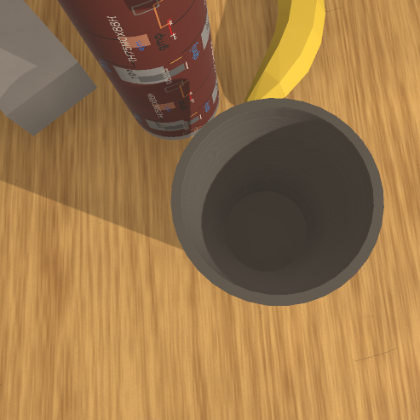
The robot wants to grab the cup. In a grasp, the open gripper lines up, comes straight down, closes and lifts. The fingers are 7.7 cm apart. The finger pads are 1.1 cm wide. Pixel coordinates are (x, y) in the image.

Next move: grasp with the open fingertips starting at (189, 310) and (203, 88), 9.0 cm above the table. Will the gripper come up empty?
Yes
